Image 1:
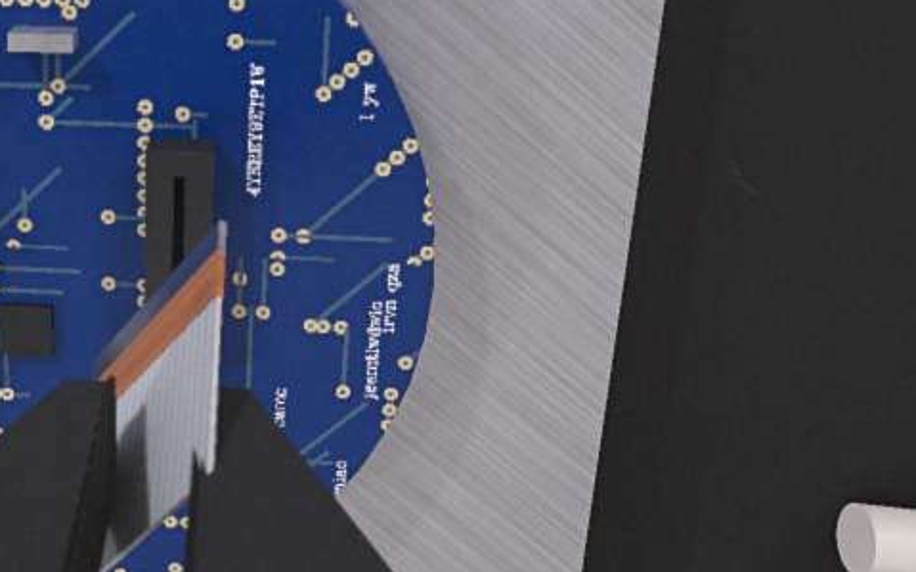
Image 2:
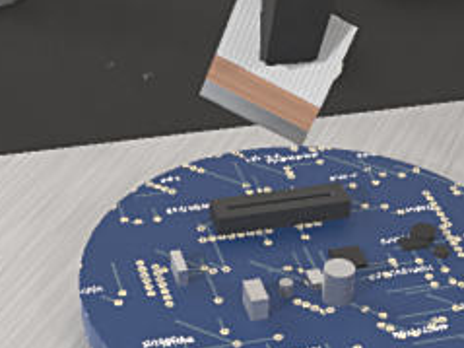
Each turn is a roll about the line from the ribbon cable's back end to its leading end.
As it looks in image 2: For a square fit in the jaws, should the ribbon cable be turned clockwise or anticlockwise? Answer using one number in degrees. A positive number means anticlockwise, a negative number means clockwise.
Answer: 32

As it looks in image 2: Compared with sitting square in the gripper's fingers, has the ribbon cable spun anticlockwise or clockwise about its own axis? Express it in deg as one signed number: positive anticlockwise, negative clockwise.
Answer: -32

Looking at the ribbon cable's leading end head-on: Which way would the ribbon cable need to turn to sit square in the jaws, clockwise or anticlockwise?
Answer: clockwise

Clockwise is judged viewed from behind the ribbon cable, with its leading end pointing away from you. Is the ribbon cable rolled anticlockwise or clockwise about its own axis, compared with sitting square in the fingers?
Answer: clockwise
